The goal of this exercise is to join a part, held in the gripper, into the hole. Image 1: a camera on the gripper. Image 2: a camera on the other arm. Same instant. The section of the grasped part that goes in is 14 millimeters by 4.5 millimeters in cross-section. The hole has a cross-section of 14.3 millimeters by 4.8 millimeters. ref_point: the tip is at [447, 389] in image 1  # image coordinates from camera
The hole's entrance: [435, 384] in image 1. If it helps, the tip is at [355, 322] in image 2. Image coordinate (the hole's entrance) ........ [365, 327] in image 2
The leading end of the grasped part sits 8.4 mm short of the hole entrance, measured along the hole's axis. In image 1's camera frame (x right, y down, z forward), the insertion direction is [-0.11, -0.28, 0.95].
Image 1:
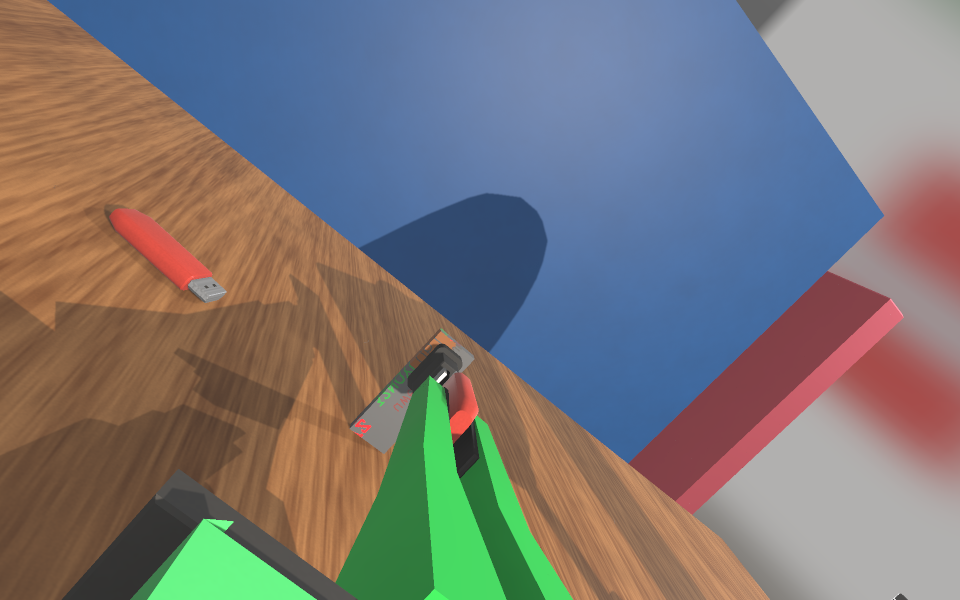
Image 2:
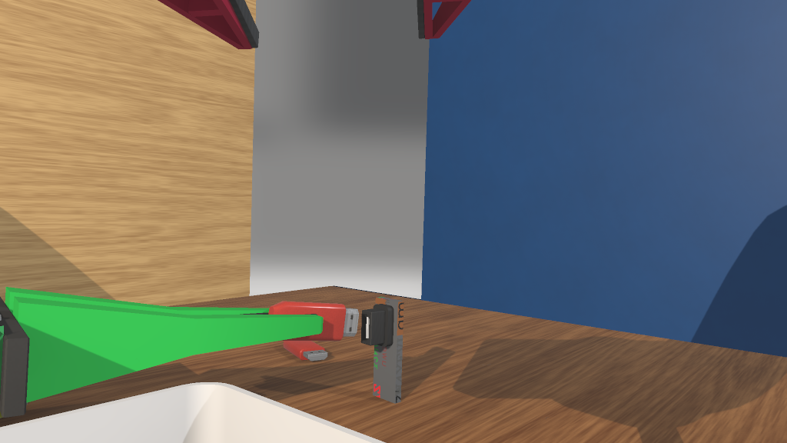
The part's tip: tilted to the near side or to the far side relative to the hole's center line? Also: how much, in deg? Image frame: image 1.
Far side, 10°
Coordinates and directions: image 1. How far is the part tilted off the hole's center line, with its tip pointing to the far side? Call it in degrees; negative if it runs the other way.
10
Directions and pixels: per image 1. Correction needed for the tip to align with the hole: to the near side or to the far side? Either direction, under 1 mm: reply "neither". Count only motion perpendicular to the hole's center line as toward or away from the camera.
Far side
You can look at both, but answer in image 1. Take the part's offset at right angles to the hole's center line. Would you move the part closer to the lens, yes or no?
No
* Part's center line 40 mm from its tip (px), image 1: [451, 422]
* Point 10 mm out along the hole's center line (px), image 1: [436, 395]
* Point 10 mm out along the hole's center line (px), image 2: [351, 330]
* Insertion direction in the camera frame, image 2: [0.73, 0.00, 0.69]
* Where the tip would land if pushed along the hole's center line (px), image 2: [368, 320]
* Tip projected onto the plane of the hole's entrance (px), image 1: [446, 379]
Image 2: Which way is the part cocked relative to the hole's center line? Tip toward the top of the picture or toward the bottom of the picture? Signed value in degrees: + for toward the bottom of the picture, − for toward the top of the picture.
8
